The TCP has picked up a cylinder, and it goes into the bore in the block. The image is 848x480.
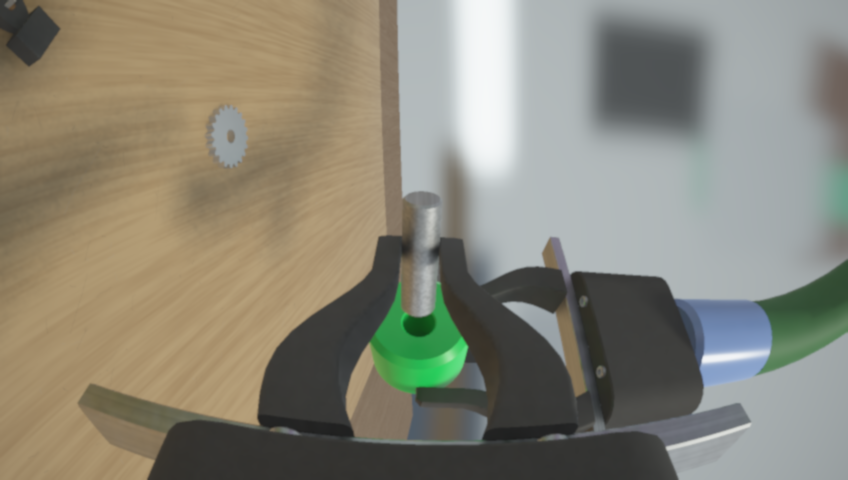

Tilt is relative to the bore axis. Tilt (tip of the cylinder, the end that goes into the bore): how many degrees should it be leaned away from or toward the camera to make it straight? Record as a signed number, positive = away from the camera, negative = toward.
17.1°
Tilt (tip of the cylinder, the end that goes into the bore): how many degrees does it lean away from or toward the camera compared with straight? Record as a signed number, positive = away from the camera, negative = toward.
-17.1°
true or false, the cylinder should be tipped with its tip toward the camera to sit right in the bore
false
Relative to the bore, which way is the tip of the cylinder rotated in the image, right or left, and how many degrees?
Left, 1.8 degrees
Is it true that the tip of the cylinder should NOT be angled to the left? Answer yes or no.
yes
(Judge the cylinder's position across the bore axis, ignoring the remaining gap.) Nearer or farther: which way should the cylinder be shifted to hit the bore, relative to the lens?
Farther
